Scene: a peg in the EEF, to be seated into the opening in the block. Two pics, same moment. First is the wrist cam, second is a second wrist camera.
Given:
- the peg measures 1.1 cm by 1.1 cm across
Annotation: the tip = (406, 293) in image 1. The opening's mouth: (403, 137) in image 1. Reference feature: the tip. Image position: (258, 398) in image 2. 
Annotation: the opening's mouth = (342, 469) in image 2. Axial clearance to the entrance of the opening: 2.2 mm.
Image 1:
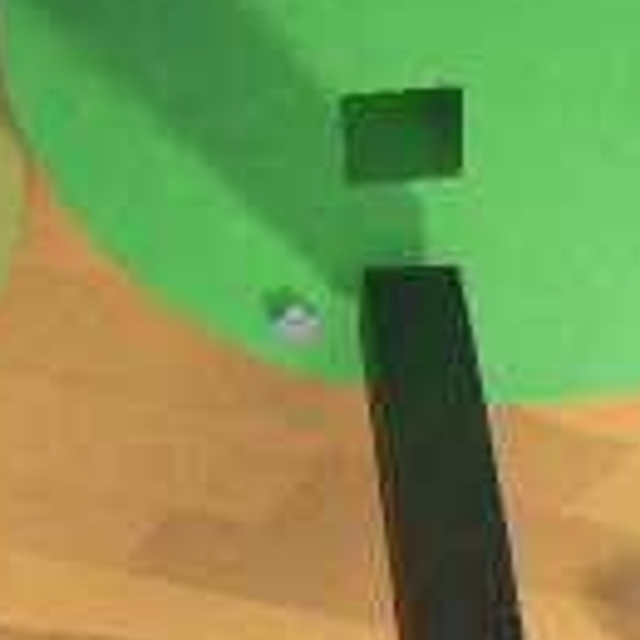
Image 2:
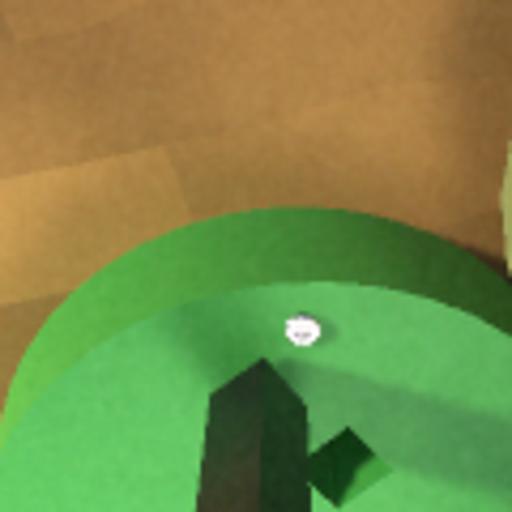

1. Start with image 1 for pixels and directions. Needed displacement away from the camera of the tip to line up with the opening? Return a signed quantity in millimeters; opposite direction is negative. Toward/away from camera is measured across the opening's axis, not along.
-21.2
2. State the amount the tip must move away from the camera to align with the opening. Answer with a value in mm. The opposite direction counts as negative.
-21.2
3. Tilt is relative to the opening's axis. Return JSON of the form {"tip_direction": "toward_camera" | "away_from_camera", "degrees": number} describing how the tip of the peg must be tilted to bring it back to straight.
{"tip_direction": "away_from_camera", "degrees": 7}
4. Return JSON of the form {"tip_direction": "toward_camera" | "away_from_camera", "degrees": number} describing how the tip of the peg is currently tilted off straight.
{"tip_direction": "toward_camera", "degrees": 7}
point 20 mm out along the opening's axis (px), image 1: (436, 260)
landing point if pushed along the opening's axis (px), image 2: (257, 391)
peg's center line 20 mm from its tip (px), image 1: (429, 436)
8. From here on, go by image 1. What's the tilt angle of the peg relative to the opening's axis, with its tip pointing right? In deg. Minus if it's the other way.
3
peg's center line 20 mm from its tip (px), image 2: (255, 464)
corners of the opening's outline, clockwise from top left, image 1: (339, 95), (462, 85), (461, 177), (346, 187)
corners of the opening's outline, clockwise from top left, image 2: (290, 467), (347, 426), (394, 470), (337, 509)
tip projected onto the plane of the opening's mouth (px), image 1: (403, 280)
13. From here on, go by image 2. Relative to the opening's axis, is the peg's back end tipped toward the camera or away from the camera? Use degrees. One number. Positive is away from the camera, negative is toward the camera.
-7
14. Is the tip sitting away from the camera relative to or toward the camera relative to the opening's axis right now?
toward
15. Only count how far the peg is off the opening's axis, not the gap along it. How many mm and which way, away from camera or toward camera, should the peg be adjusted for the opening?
17.8 mm away from the camera.
